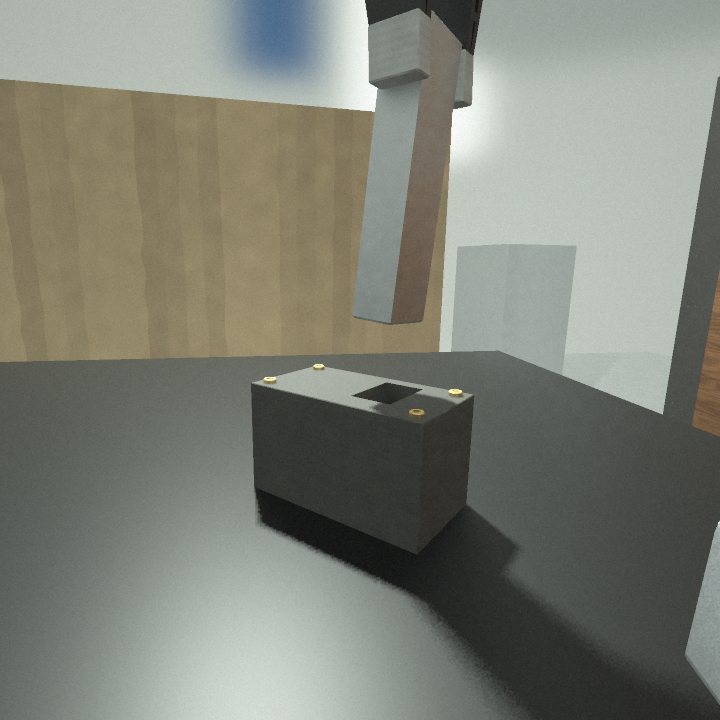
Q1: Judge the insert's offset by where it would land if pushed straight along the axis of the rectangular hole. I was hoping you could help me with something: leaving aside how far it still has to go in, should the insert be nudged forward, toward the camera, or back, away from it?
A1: forward

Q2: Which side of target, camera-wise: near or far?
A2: Far.

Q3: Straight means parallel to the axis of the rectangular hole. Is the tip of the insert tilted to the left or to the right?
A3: The tip is tilted to the left.

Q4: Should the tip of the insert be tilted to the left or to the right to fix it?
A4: The tip should be tilted to the right.

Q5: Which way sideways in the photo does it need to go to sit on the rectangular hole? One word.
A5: right

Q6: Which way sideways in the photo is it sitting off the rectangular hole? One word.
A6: left

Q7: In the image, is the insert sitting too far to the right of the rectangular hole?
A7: No
